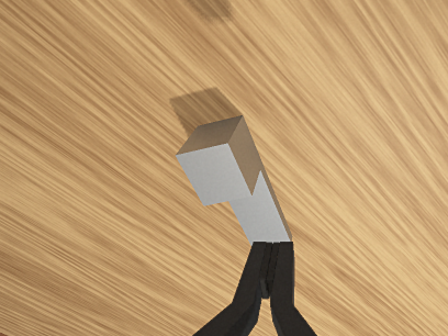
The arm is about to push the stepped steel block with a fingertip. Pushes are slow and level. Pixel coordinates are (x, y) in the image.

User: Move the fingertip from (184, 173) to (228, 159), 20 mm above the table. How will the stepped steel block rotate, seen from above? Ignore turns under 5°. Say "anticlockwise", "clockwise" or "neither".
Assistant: clockwise
